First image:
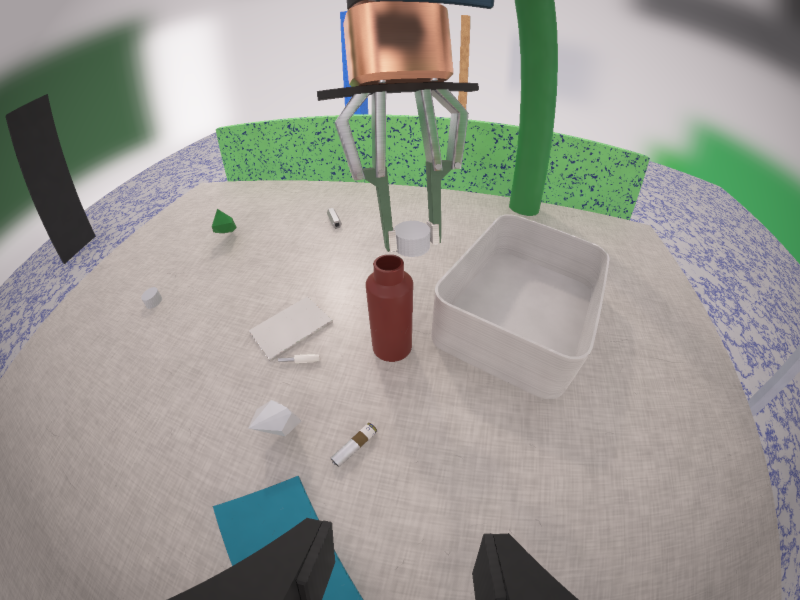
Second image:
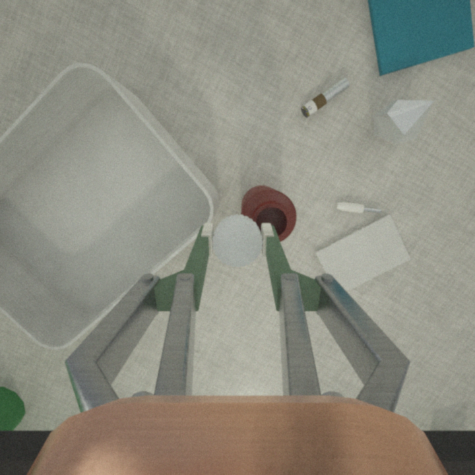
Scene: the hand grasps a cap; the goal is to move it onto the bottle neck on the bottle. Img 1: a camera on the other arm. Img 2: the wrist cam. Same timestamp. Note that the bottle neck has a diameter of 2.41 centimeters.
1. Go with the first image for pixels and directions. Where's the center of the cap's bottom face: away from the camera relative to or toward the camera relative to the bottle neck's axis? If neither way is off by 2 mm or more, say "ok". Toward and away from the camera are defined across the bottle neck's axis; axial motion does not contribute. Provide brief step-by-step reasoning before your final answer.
Leading end at (412,246), bottle neck at (388,262)
Gap along the axis ≈ 6.1 mm
Pushed straight on, it lands at (411,252)
Its miss has a component of 9.7 px away from the camera
Scale that way ≈ 0.73 px/mm
Offset = 9.7 / 0.73 = 13.3 mm
Answer: away

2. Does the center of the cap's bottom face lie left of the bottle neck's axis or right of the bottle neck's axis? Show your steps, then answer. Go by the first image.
Leading end at (412,246), bottle neck at (388,262)
Gap along the axis ≈ 6.1 mm
Pushed straight on, it lands at (411,252)
Its miss has a component of 23.6 px right
Scale that way ≈ 1.26 px/mm
Offset = 23.6 / 1.26 = 18.7 mm
Answer: right
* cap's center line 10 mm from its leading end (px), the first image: (412,236)
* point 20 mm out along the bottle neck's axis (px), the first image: (387,241)
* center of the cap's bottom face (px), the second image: (237,237)
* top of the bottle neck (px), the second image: (271,222)
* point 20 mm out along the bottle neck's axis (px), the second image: (275,228)
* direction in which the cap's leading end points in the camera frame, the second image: [0.00, -0.20, 0.98]
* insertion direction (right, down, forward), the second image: [0.02, -0.21, 0.98]
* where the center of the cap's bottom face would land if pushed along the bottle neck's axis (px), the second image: (237,235)
